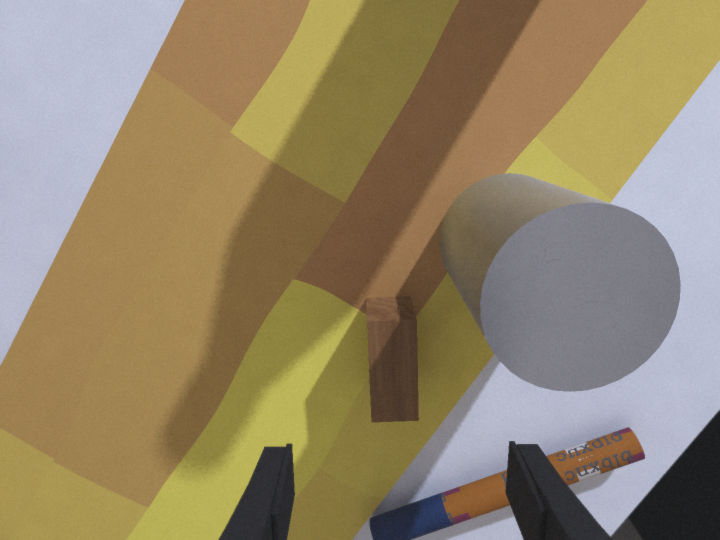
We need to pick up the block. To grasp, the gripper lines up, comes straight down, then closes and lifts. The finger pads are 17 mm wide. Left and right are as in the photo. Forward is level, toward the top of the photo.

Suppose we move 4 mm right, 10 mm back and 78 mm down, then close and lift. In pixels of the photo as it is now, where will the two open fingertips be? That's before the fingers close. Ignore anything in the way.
(325, 375) and (466, 374)

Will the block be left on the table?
Yes

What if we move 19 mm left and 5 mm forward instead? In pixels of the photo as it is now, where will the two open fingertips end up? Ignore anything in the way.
(225, 453) and (440, 451)

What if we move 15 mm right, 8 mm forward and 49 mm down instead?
(351, 367) and (515, 365)

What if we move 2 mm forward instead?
(293, 462) and (507, 460)

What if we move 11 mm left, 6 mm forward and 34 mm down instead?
(274, 390) and (451, 388)

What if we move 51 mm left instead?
(113, 468) and (326, 466)

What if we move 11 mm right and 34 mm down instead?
(338, 406) and (513, 405)

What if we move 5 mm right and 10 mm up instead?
(309, 491) and (536, 489)
